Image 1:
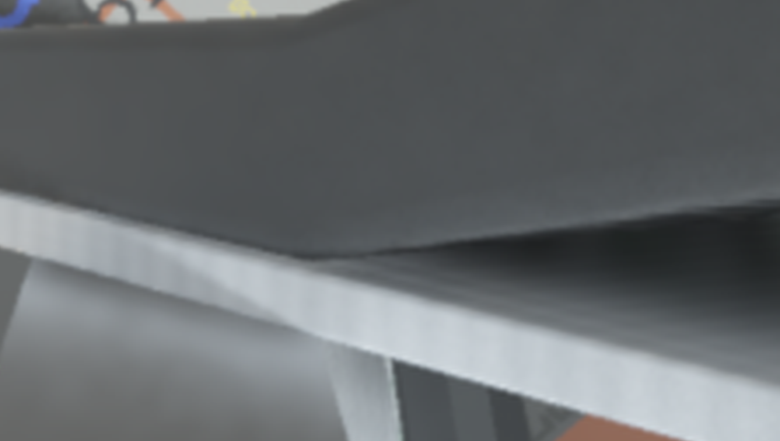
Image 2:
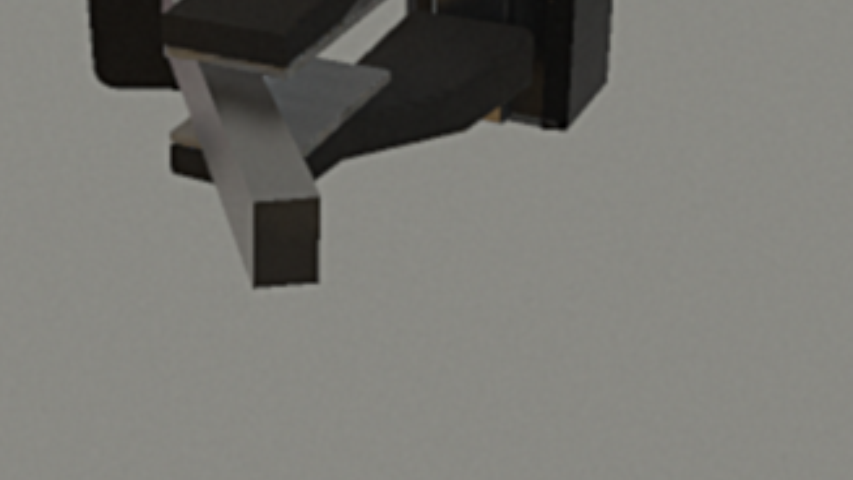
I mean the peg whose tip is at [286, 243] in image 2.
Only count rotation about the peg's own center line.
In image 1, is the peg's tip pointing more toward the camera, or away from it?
away
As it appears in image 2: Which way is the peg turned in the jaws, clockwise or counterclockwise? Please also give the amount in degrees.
2 degrees clockwise
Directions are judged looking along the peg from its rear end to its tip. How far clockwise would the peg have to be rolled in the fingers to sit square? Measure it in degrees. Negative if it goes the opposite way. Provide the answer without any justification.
2
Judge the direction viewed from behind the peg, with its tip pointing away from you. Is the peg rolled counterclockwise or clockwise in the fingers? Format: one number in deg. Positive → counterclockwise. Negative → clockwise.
2
